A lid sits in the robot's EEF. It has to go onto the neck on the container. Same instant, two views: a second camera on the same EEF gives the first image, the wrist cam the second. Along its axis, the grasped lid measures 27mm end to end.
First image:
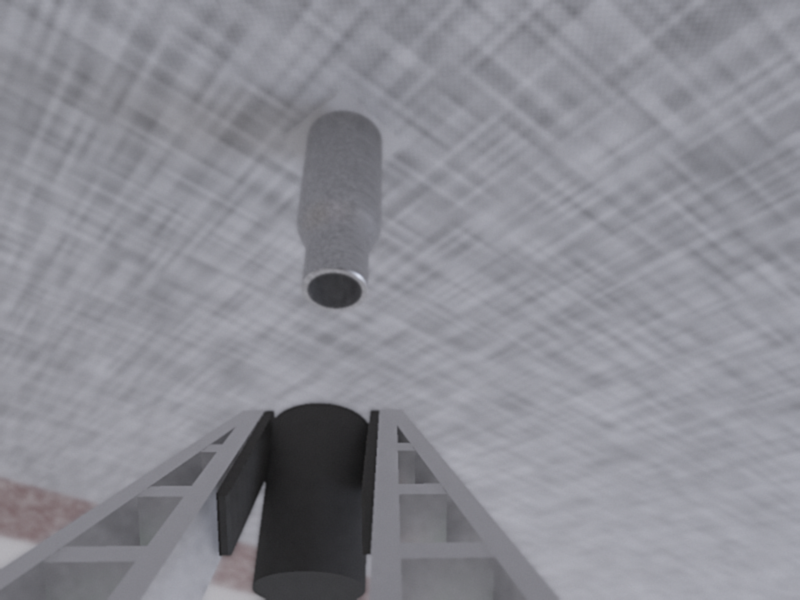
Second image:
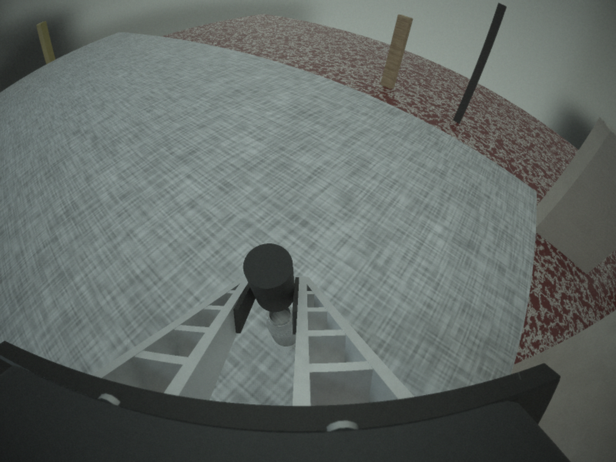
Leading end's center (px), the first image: (321, 426)
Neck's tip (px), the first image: (334, 291)
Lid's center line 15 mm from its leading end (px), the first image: (315, 510)
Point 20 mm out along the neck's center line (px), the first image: (329, 372)
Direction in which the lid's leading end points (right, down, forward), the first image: [-0.01, -0.76, 0.64]
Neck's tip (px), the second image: (279, 313)
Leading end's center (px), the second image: (275, 293)
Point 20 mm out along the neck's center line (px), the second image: (276, 301)
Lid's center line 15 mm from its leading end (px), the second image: (271, 279)
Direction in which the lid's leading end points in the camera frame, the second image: [-0.01, 0.54, 0.84]
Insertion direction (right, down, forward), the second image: [-0.01, 0.54, 0.84]
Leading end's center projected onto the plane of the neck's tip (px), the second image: (281, 313)
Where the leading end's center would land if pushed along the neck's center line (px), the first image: (331, 291)
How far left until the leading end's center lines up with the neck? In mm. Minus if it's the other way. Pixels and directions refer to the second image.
1
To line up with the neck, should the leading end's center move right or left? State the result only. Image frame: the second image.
Left
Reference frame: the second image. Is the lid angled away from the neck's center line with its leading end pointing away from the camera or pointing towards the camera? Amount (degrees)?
0°
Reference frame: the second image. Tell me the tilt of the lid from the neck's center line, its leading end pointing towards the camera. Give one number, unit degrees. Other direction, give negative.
0
